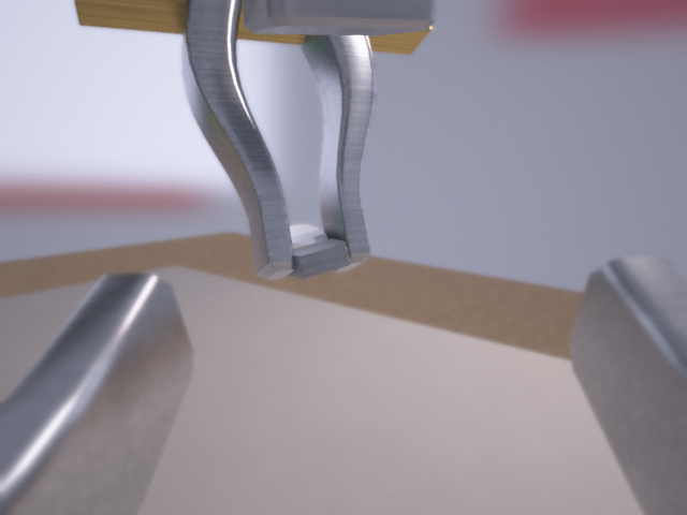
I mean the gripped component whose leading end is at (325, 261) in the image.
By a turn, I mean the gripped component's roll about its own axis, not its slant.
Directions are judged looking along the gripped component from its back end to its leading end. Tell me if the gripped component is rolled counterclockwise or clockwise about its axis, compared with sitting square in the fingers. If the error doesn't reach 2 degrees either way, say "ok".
clockwise

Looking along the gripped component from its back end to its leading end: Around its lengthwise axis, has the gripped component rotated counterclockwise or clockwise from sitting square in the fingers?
clockwise

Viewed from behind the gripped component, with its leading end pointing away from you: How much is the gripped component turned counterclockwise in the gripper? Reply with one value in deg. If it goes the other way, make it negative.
-10

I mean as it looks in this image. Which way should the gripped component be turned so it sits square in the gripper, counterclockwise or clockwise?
clockwise
